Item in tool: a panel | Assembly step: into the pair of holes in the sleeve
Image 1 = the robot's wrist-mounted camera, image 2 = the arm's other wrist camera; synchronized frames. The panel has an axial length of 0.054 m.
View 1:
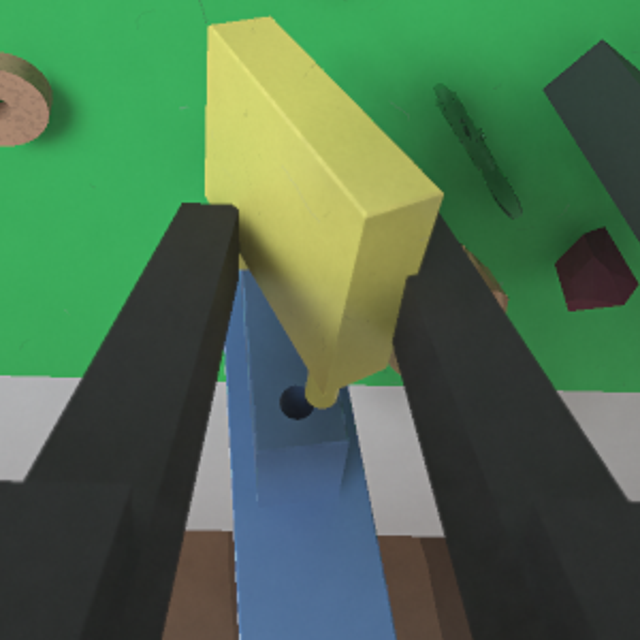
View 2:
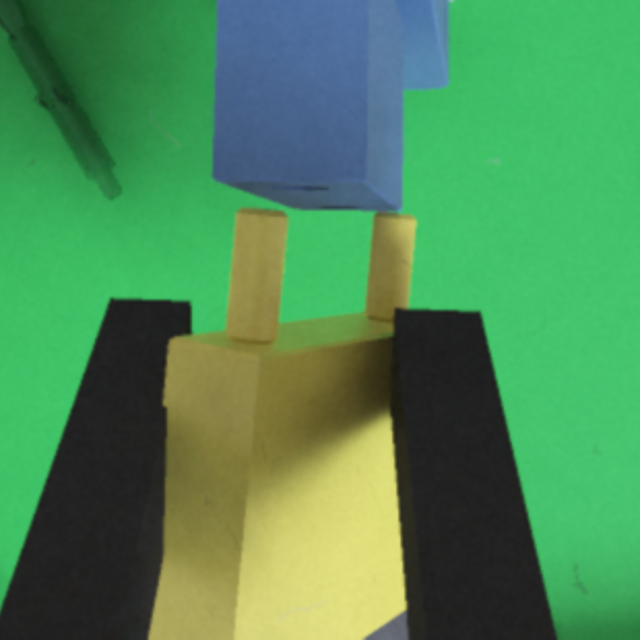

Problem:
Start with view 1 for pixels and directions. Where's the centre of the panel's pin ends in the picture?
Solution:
(277, 322)
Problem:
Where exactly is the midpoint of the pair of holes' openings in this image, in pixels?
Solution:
(286, 319)
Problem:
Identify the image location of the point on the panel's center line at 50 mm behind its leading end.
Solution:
(306, 117)
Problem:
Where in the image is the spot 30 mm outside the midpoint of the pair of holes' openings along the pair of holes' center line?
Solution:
(289, 223)
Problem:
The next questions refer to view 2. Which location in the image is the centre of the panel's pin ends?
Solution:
(335, 211)
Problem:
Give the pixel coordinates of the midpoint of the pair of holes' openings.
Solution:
(322, 199)
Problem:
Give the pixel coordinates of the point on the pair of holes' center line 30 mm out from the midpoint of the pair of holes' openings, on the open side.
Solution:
(318, 440)
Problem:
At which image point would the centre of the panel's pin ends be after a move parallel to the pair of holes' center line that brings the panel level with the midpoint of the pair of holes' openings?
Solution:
(335, 198)
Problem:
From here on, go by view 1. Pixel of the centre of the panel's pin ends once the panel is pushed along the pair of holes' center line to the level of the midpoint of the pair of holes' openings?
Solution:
(277, 326)
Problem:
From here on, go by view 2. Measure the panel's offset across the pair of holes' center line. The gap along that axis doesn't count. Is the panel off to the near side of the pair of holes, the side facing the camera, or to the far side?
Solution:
near
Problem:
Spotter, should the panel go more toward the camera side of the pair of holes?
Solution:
No
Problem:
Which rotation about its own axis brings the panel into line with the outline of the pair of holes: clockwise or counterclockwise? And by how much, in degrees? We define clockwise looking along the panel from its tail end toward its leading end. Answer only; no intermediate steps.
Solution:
Clockwise, 20°
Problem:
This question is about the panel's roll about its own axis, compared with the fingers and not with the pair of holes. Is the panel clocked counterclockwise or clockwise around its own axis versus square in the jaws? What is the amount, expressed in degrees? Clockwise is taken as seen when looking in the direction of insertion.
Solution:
Counterclockwise, 29°
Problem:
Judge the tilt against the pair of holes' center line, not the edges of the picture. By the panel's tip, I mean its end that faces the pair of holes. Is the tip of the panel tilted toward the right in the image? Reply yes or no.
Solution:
yes
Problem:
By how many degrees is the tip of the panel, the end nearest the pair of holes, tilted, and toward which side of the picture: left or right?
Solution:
4° to the right
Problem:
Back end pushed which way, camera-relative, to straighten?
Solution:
Toward the camera.
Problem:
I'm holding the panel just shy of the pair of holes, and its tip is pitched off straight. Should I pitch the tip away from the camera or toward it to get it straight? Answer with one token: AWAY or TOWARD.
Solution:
AWAY
